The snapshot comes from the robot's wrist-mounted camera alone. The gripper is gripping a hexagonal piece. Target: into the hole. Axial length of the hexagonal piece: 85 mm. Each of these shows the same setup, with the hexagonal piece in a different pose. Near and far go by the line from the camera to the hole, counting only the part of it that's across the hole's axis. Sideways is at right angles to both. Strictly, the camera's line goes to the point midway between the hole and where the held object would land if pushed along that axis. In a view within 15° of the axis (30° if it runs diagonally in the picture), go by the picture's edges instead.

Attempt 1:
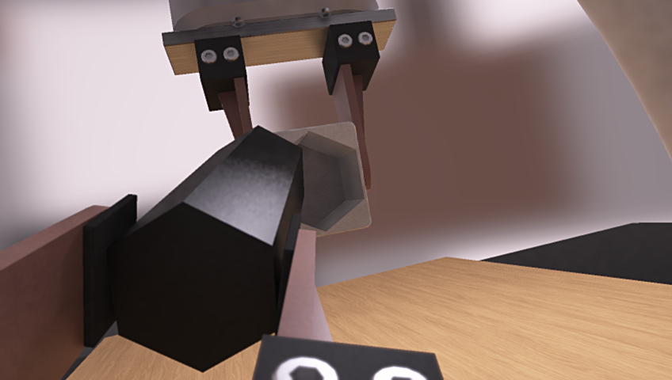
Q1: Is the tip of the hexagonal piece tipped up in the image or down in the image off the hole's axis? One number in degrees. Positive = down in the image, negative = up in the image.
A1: -18
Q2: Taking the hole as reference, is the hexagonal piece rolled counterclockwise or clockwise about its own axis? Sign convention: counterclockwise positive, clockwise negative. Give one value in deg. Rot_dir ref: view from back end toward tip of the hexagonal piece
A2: -7
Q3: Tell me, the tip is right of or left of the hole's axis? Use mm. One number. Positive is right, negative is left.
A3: -19.4
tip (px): (261,173)
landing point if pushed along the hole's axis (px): (261,174)

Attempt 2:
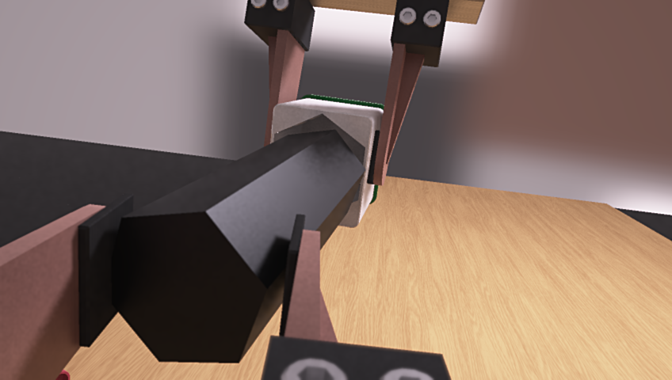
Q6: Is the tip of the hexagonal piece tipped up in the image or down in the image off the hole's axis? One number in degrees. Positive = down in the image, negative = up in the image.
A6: -3
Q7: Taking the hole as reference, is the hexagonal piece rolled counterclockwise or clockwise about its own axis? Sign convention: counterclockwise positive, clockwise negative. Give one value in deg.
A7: -15
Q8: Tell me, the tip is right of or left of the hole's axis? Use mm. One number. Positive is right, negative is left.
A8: 1.4
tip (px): (318,173)
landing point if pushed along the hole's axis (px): (320,172)

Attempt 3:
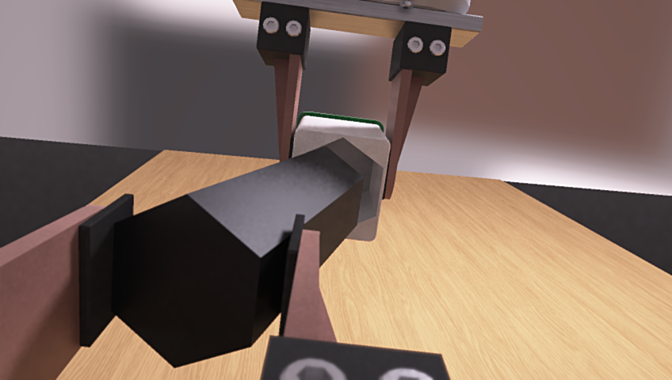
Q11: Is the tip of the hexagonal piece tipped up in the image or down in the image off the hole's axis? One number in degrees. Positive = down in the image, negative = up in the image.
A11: 4
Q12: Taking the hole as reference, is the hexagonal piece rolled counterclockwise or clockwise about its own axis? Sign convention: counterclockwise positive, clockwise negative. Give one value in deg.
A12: 0
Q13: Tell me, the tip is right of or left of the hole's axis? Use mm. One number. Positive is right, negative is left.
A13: -5.6
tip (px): (319,193)
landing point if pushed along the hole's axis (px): (320,184)

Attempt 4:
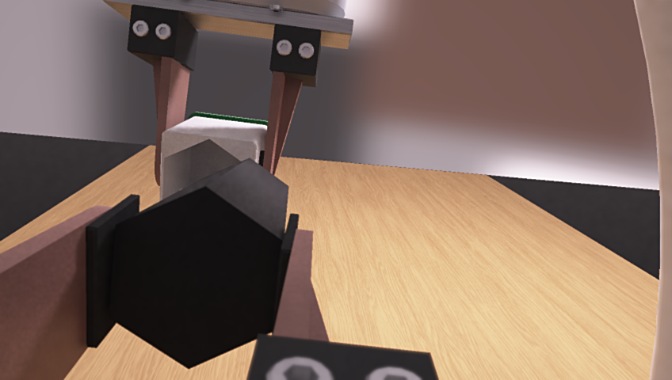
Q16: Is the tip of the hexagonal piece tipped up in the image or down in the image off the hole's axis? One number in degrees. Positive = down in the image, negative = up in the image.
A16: 9
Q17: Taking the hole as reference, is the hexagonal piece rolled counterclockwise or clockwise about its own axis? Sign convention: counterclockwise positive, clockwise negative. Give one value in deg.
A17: 0
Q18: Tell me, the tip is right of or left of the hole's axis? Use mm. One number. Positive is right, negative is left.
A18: 16.2
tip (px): (244,205)
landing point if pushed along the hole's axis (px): (251,193)

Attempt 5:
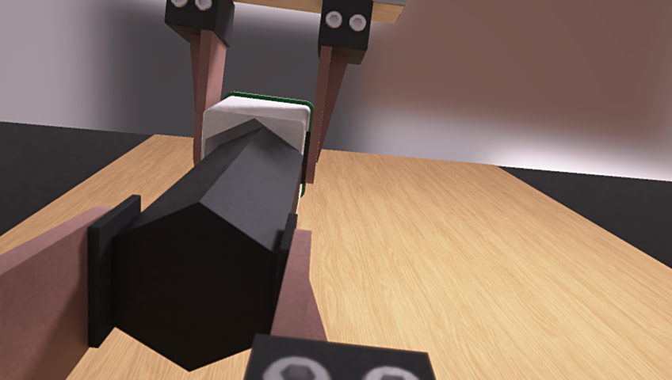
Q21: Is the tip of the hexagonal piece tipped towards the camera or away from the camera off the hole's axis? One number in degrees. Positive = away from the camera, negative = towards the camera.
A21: 2
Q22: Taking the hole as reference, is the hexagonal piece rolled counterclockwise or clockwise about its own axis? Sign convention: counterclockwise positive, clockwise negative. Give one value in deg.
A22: 0
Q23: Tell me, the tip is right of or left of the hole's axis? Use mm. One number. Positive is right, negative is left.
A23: 3.1
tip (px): (259,174)
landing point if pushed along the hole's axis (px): (260,172)

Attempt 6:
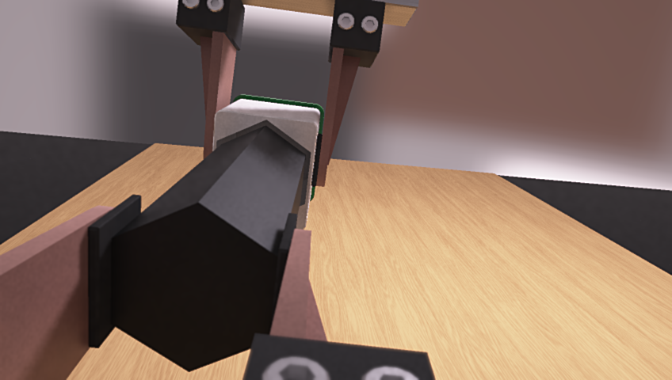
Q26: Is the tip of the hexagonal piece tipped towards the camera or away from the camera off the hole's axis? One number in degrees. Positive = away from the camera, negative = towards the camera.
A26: 0
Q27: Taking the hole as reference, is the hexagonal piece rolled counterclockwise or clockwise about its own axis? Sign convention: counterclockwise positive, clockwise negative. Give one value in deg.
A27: 0
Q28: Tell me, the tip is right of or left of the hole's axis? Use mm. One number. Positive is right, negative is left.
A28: 0.0
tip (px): (261,173)
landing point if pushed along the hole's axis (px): (261,173)

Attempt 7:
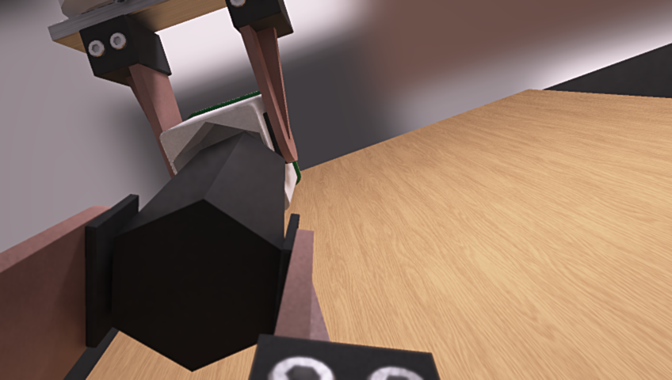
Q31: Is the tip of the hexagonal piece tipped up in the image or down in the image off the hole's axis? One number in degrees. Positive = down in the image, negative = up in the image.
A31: 1
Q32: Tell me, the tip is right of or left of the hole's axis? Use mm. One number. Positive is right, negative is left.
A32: 5.5
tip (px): (241,178)
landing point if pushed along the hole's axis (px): (242,176)

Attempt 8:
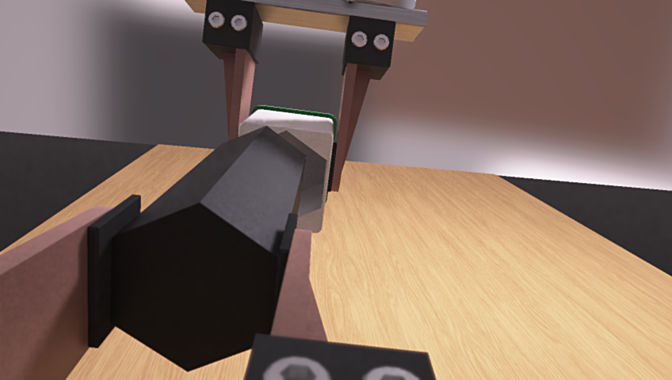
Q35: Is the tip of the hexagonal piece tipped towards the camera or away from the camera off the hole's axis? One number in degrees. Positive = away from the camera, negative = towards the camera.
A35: 0
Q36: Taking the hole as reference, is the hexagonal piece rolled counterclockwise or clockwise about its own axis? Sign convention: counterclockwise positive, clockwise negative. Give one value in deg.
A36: -1
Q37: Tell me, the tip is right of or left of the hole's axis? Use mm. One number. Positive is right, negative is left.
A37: -7.1
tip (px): (261,173)
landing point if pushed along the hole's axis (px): (266,164)
